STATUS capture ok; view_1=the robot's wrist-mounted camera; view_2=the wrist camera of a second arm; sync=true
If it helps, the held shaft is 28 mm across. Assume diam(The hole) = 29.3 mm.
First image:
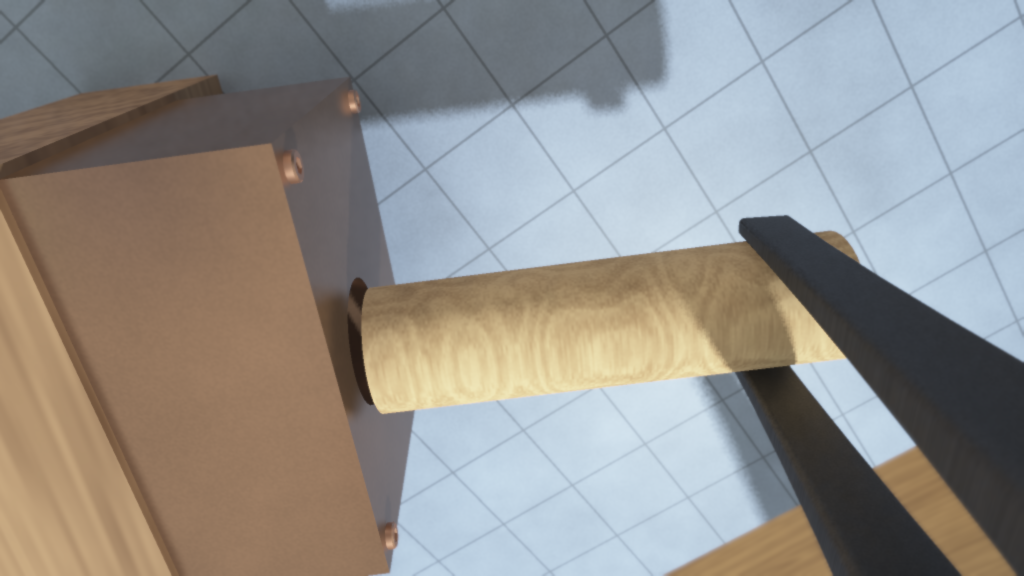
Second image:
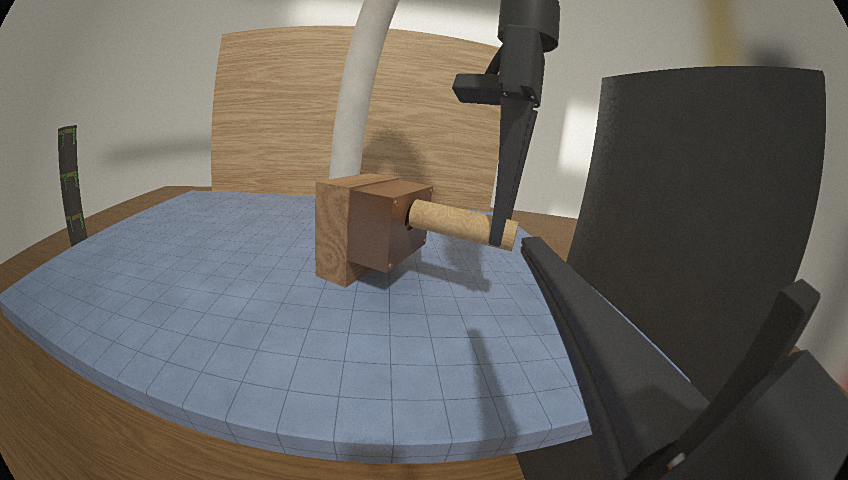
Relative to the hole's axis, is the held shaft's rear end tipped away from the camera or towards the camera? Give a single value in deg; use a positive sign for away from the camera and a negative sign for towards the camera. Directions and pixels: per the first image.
0.1
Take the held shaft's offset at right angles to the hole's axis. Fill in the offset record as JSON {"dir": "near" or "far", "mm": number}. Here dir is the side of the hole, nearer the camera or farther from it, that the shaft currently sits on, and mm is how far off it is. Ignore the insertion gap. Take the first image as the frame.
{"dir": "near", "mm": 4.0}
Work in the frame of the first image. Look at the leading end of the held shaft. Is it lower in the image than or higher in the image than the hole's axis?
lower
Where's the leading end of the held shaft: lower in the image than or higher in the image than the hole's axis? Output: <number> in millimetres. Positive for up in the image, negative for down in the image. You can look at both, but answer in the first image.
-2.4
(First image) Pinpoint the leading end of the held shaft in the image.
(378, 350)
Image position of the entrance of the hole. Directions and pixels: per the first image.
(366, 340)
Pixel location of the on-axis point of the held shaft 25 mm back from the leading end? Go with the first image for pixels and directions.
(489, 336)
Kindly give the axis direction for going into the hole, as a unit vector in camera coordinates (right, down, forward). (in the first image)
[-0.99, 0.13, 0.03]
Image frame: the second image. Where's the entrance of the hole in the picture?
(411, 216)
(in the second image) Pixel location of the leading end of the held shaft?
(415, 213)
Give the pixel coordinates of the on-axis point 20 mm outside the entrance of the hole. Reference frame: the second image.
(429, 221)
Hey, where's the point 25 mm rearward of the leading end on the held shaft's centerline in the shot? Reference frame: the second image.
(438, 218)
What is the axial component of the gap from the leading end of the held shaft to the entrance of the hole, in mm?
3.5
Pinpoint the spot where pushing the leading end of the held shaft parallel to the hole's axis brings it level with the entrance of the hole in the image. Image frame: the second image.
(411, 212)
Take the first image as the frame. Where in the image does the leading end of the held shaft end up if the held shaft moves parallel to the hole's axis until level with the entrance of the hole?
(362, 351)
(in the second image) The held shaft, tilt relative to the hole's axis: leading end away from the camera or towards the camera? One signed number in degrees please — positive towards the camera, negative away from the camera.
-0.2
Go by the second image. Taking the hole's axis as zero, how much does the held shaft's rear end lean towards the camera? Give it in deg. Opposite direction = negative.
0.2
